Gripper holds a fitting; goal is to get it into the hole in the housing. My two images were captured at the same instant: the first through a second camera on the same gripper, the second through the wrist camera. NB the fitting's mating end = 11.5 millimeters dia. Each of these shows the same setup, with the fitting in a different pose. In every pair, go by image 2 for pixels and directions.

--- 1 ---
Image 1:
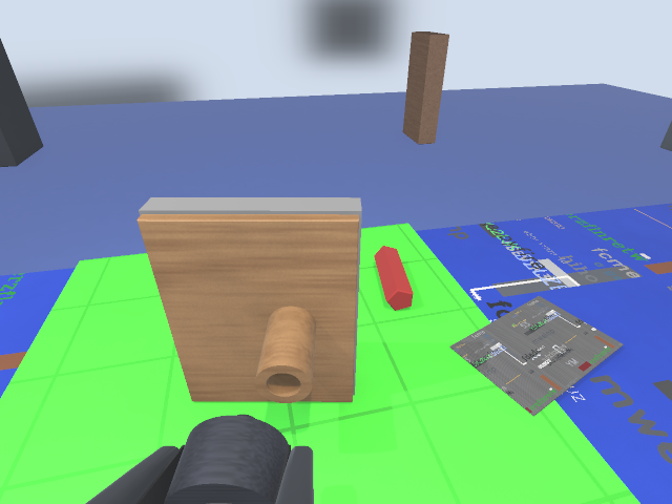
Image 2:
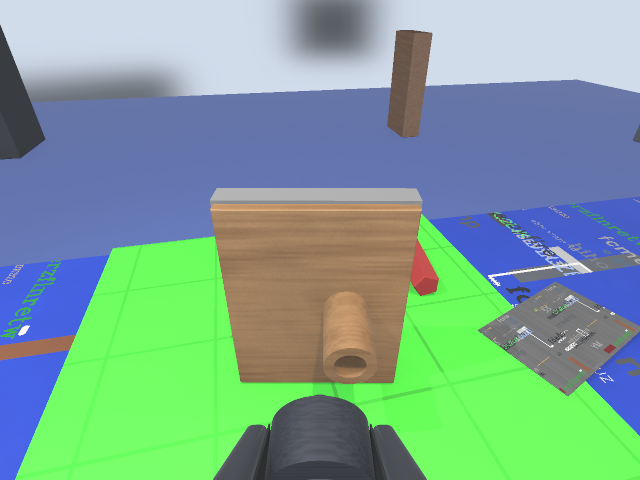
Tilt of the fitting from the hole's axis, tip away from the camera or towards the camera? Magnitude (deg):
2.5 degrees away

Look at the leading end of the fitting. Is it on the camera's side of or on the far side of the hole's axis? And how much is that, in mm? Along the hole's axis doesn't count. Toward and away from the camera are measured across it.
0.9 mm to the far side
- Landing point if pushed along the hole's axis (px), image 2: [320, 369]

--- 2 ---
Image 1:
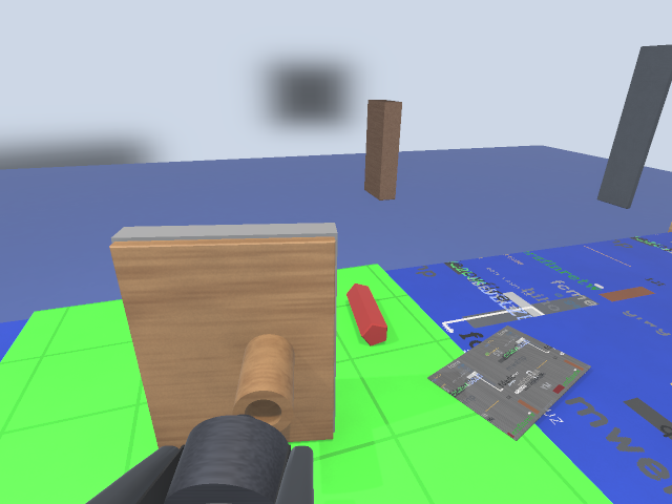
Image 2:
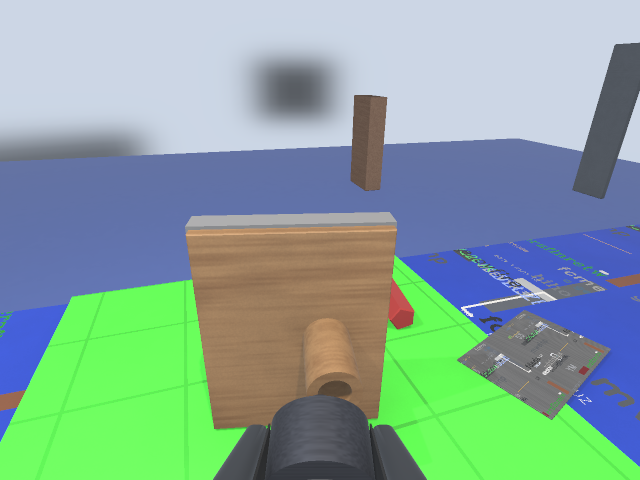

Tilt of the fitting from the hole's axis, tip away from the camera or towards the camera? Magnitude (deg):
5.1 degrees towards

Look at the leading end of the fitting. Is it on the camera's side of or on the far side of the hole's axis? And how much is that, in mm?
1.2 mm to the camera's side
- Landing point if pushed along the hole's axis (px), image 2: [318, 393]

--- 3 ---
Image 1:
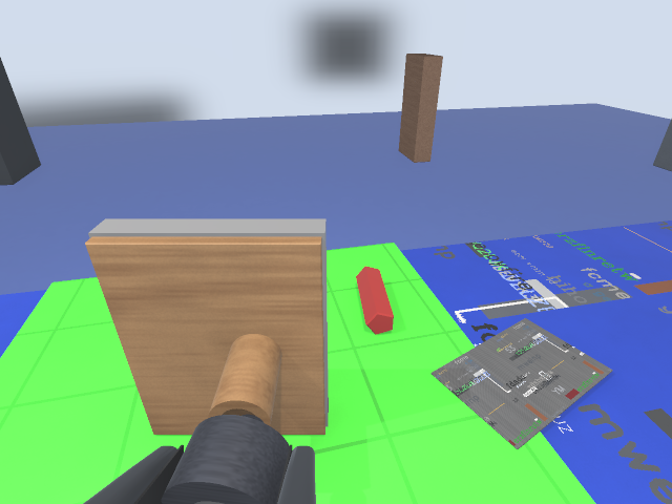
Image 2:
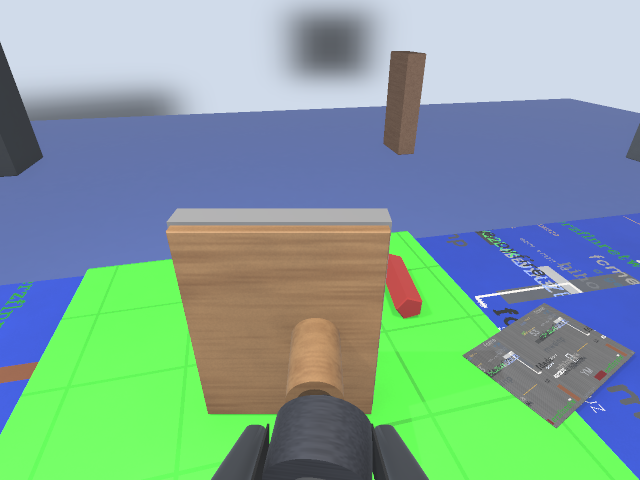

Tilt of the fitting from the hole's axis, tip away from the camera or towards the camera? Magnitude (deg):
0.4 degrees away

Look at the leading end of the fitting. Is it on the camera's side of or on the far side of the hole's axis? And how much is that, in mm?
0.2 mm to the far side
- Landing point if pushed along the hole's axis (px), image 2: [326, 401]

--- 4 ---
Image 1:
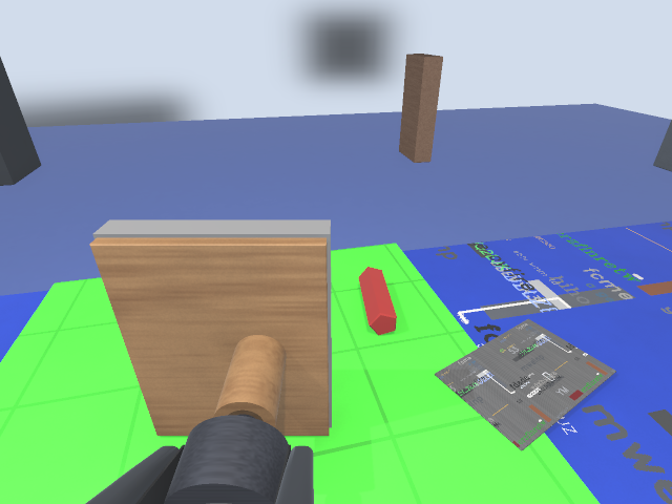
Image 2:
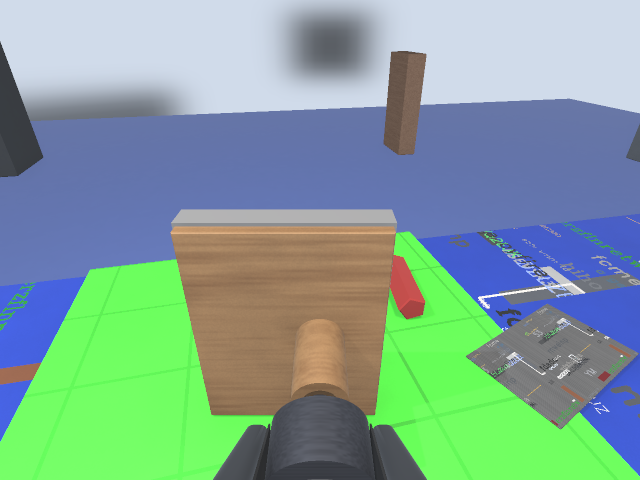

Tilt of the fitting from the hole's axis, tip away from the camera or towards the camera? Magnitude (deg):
0.0 degrees

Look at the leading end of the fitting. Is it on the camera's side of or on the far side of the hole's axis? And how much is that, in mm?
0.0 mm
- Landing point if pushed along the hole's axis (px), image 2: [319, 402]

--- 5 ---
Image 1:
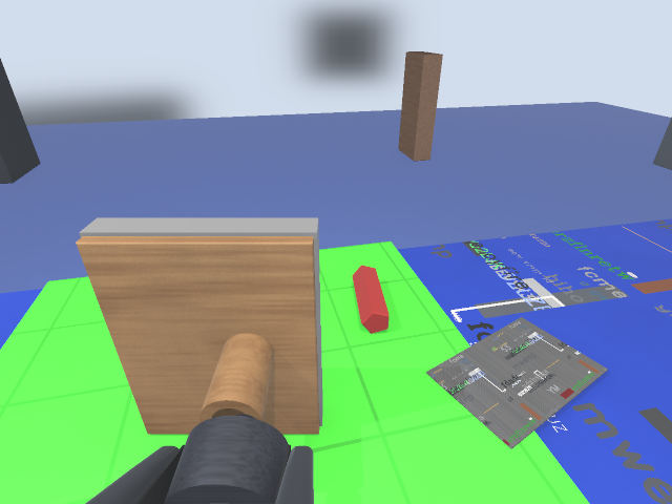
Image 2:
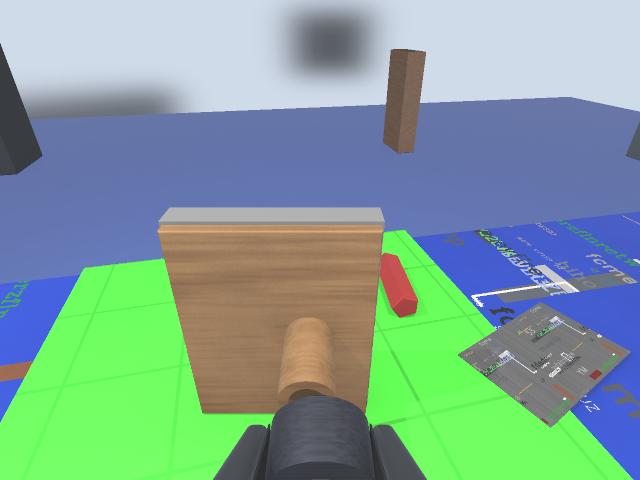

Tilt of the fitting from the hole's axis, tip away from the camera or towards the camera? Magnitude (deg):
0.1 degrees towards

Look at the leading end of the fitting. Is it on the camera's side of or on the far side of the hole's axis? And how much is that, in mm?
0.3 mm to the far side
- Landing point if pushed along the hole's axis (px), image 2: [319, 401]

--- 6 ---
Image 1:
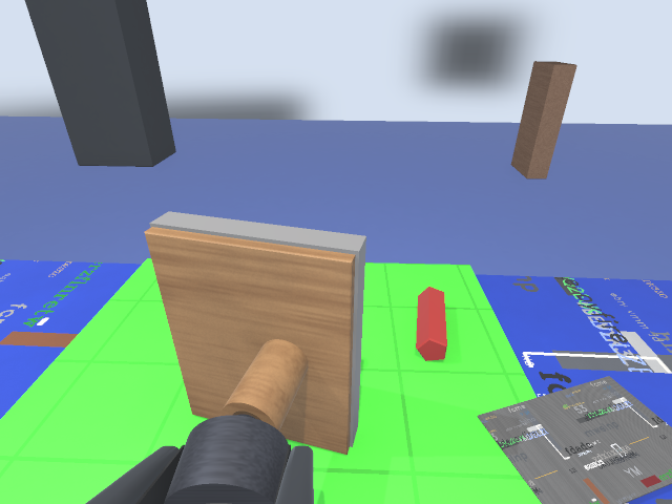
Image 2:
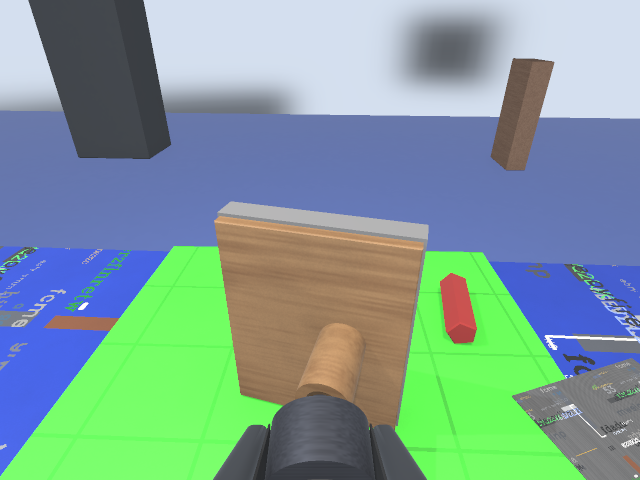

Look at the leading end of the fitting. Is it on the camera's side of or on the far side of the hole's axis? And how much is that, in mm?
2.4 mm to the camera's side
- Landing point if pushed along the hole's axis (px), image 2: [321, 399]
